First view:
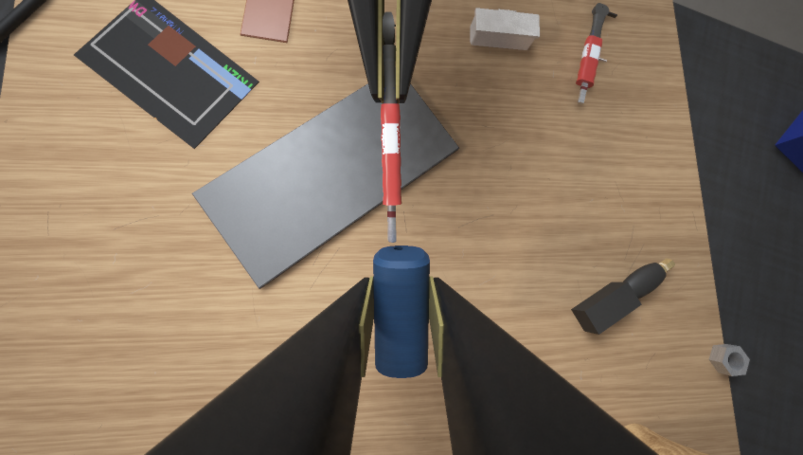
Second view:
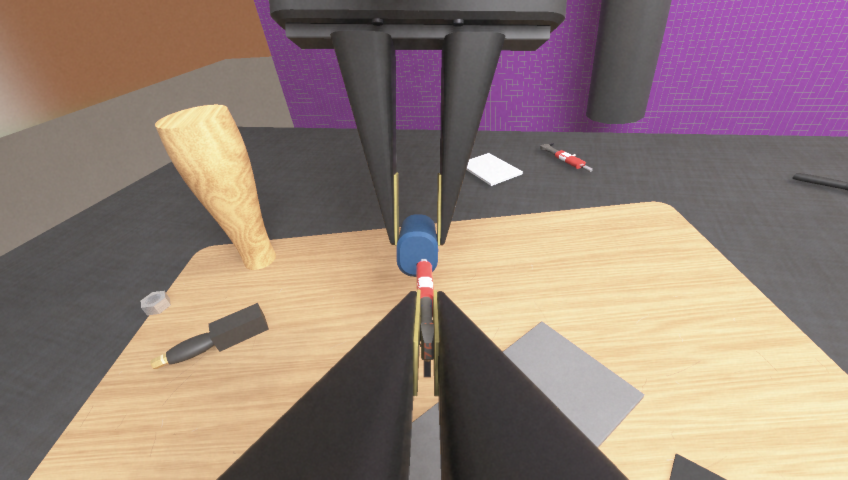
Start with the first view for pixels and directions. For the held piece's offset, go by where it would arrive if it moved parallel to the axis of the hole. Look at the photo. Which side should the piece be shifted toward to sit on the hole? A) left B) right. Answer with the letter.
B
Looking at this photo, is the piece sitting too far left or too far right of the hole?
It's sitting too far left.
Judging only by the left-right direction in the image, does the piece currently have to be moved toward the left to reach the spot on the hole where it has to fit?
No
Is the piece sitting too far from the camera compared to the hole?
No
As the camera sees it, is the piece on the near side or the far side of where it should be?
the near side
